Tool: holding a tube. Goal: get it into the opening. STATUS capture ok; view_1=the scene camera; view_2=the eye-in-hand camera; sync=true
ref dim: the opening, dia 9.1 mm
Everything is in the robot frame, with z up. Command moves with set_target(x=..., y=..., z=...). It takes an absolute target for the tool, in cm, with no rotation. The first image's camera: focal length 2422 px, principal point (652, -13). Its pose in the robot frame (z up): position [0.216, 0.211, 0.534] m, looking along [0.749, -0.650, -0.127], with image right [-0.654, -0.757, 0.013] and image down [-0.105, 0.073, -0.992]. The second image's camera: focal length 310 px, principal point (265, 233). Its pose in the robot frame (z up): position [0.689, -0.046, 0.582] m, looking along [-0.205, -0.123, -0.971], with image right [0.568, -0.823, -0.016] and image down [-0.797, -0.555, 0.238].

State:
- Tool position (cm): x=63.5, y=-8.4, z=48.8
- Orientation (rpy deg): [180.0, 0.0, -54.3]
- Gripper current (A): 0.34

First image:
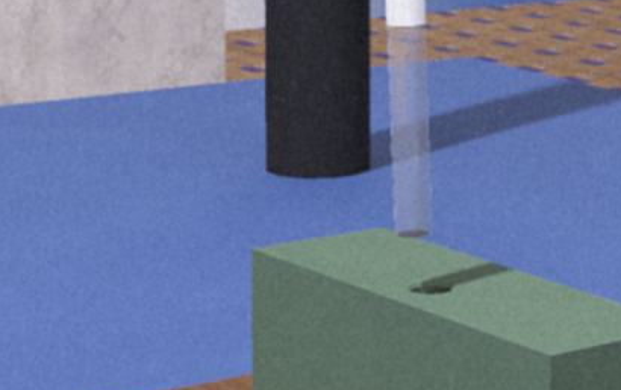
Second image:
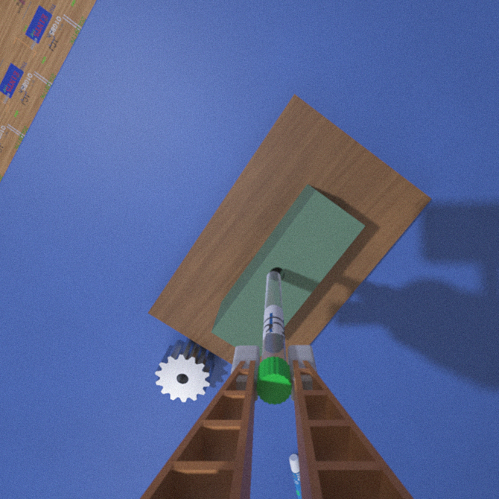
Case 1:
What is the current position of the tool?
x=63.5, y=-8.4, z=48.8

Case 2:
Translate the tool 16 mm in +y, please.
set_target(x=63.5, y=-6.8, z=48.8)
